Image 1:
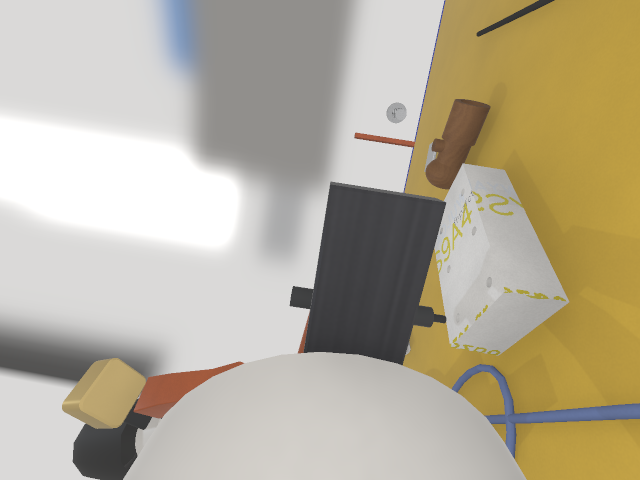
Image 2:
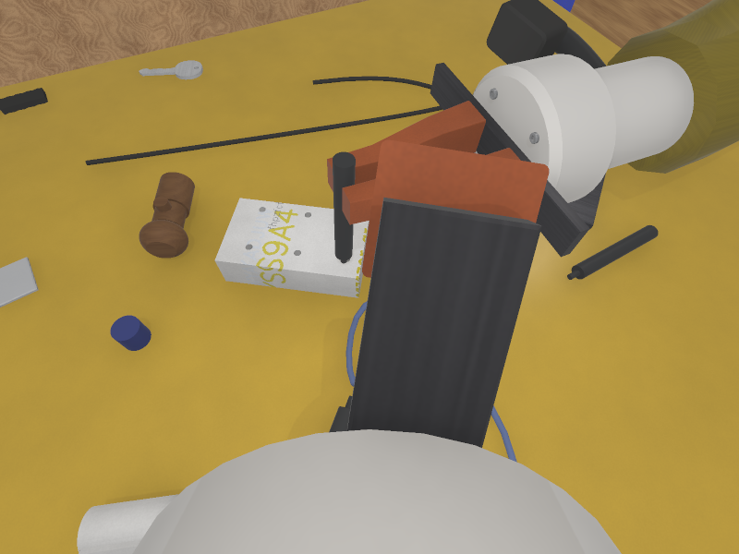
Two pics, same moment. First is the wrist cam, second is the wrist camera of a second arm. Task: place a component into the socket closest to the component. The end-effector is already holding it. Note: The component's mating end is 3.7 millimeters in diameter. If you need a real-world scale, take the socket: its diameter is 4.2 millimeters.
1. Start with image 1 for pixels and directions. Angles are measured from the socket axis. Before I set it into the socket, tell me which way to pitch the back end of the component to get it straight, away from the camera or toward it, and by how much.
Away from the camera by 2°
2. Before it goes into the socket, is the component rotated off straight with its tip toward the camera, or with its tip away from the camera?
It's rotated with its tip away from the camera.
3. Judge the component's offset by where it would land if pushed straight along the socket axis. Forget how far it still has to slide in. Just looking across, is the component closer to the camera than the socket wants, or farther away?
farther away
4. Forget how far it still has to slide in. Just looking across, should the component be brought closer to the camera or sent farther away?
closer
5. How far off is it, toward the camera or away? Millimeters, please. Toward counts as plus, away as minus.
-4.1 mm
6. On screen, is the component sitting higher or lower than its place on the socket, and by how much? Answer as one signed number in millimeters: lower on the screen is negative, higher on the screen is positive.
-1.7 mm
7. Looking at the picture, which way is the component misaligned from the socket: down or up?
Down
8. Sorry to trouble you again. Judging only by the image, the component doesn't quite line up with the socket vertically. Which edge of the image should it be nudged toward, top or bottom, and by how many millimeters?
Top, 1.7 mm
